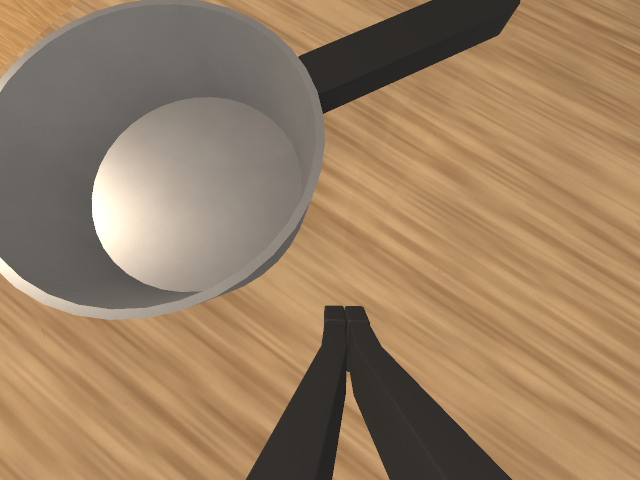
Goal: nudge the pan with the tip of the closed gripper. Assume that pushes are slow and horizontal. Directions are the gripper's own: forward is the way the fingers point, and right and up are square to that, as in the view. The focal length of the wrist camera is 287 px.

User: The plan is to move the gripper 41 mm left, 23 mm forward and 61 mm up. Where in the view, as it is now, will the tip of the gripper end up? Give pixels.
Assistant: [255, 177]

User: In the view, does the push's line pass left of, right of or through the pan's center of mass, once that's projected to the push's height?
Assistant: Right of it

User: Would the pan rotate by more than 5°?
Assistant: Yes
